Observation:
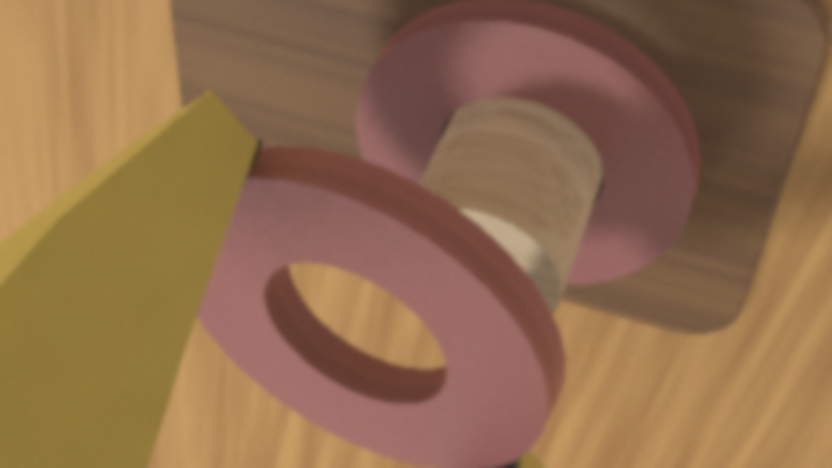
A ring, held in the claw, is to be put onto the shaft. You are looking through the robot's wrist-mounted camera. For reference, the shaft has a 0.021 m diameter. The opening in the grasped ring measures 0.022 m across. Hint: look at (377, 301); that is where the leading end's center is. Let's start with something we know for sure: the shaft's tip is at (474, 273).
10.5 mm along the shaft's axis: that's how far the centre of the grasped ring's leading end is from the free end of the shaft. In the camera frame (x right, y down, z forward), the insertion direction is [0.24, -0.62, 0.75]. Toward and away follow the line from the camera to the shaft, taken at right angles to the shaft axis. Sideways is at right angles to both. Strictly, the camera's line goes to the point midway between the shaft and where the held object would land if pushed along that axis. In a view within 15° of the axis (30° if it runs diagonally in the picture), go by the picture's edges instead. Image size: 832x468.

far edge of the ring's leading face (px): (342, 393)
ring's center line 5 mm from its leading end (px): (354, 335)
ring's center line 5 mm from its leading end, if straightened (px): (360, 335)
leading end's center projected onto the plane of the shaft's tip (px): (410, 233)
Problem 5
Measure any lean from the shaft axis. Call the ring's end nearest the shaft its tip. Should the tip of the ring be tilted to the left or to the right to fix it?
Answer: The tip should be tilted to the left.
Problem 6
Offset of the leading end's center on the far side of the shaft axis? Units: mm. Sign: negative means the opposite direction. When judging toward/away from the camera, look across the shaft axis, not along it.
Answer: -1.9
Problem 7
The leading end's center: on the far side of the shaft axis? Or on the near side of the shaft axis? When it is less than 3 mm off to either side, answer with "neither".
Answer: neither
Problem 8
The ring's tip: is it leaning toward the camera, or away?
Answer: toward
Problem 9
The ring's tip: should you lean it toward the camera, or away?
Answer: away
